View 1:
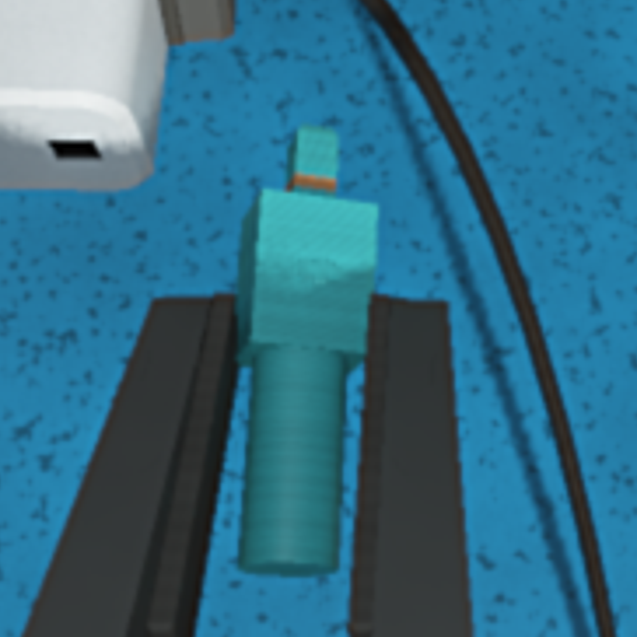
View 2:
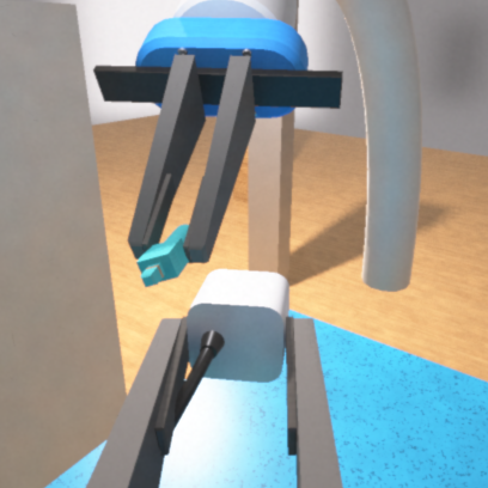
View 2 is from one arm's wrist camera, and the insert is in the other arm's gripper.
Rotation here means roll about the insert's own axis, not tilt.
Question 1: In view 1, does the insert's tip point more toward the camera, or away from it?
away
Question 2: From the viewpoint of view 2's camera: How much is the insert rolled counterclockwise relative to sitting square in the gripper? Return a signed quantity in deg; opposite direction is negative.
+19
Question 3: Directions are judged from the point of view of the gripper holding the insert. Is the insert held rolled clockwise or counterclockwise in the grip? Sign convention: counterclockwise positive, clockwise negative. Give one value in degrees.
-19
